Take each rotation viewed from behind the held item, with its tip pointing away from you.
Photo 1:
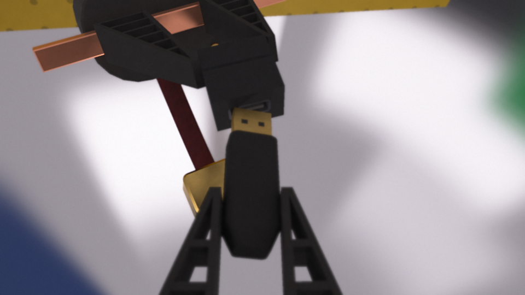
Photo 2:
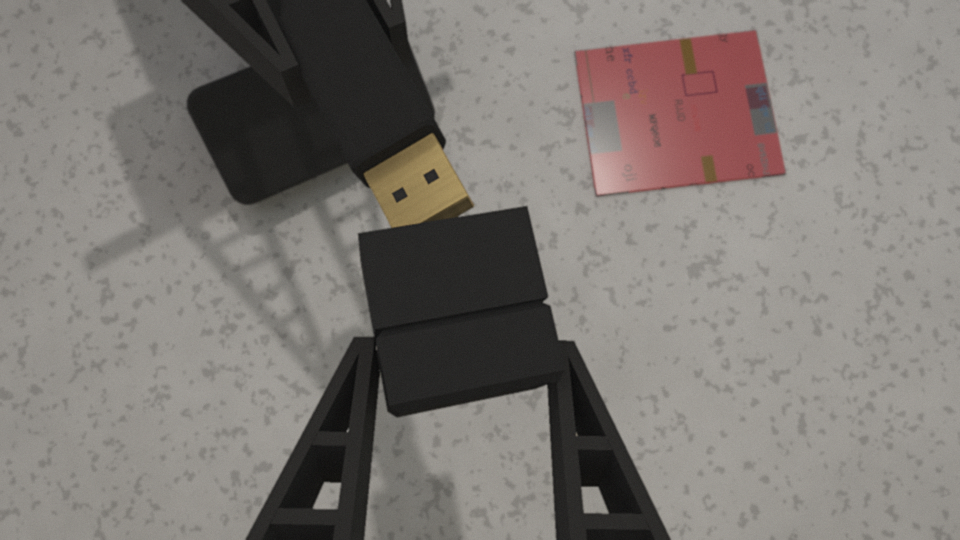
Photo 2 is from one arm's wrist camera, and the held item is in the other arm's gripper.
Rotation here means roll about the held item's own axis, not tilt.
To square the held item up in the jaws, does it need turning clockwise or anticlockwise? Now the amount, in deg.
13° anticlockwise
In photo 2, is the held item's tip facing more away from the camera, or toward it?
toward
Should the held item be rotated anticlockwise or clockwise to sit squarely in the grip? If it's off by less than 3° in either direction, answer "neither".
anticlockwise
